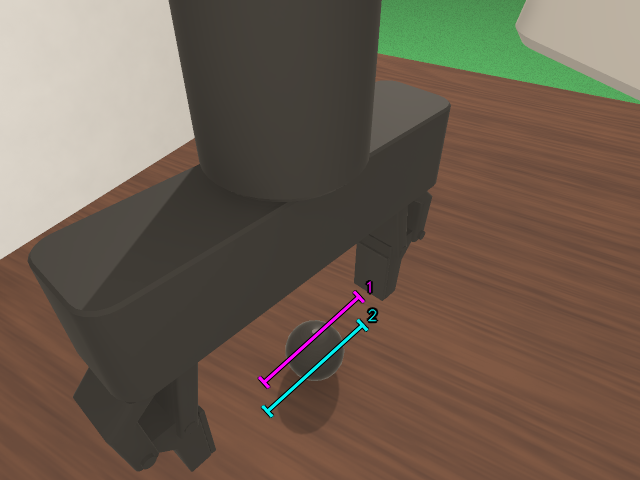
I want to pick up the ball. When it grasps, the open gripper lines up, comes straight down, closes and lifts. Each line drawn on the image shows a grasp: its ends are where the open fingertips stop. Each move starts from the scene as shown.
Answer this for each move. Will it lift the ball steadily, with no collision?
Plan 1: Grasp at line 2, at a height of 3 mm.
Yes.
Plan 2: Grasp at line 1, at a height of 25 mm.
Yes.
